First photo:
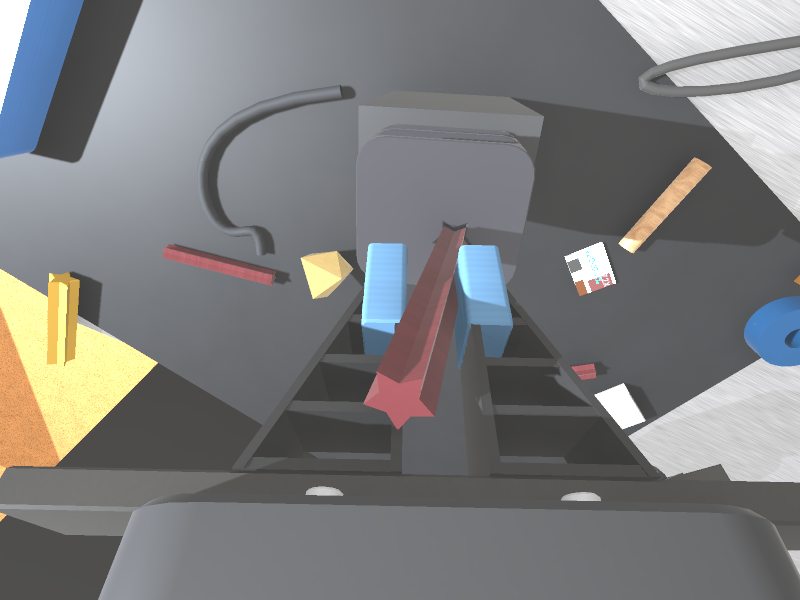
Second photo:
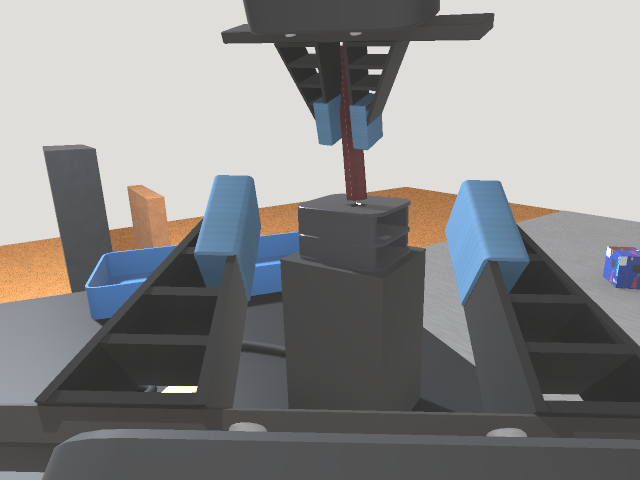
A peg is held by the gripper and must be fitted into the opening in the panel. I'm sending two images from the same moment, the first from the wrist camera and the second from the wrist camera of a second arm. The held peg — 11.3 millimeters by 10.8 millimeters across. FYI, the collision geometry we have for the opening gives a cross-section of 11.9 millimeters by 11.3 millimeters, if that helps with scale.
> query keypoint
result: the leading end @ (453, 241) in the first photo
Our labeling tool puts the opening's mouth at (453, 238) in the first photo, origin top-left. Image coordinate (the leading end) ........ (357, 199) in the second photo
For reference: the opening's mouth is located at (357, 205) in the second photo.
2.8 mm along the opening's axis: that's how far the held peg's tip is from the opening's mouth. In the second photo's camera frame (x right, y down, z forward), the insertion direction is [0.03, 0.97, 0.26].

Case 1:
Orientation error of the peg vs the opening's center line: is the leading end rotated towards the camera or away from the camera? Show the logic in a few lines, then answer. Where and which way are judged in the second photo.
If it were straight, the peg would be seen about 80° from end-on
It's seen about 85° from end-on
Its rear end leans 85 - 80 = 5° away from the camera, so its leading end points towards the camera
=> towards
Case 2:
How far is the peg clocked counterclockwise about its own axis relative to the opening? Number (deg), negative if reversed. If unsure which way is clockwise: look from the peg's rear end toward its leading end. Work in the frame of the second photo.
2
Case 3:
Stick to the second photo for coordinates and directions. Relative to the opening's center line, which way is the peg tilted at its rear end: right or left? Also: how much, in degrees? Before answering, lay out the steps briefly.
Leading end at (357, 199)
20 mm back along its center line: (354, 163)
If it were straight, that would be at (357, 163)
The difference has a component of 2.7 px left
At about 1.86 px/mm, that's 2.7 / 1.86 = 1.5 mm
Its rear end leans asin(1.5 / 20) = 4° that way, so its leading end points right
=> 4 degrees left
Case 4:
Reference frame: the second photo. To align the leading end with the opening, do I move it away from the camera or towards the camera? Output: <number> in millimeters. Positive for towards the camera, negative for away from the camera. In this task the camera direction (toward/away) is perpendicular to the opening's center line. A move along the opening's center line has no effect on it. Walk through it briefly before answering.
The second photo: leading end at (357, 199), opening at (357, 205)
The first photo: leading end at (453, 241), opening at (453, 238)
Let g be the gap along the axis, d the offset away from the second photo's camera, and s the offset to the right in the second photo
s ≈ 0.0 mm
In the second photo it looks 2.8 mm out along the axis: 0.98 g + 0.19 d = 2.8
In the first photo it looks 0.9 mm out along the axis: 0.36 g - 0.86 d - 0.36 s = 0.9
Solving: g = 2.8 mm, d = 0.1 mm
=> 0.1
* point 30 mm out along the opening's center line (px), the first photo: (453, 279)
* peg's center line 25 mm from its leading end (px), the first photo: (443, 270)
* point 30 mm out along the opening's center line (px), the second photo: (357, 149)
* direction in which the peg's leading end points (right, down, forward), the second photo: [0.09, 0.98, 0.16]
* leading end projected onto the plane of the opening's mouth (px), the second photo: (357, 205)
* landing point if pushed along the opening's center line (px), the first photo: (453, 238)
